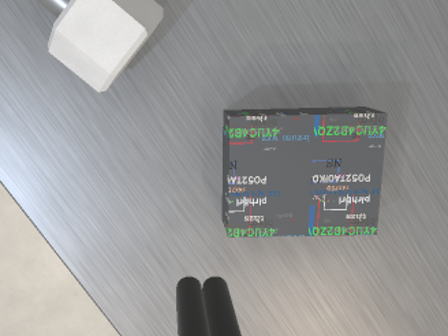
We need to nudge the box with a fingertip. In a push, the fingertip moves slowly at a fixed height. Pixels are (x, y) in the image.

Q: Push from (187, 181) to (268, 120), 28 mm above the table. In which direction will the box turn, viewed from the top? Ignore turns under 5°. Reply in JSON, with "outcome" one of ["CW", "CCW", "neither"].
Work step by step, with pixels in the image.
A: In the image, it goes mostly right.
The center of mass is at (298, 170). Projected to the push's height, it's at (302, 174).
The push's line passes above the center of mass.
Pushing right, above the center of mass, turns it clockwise.
Answer: {"outcome": "CW"}
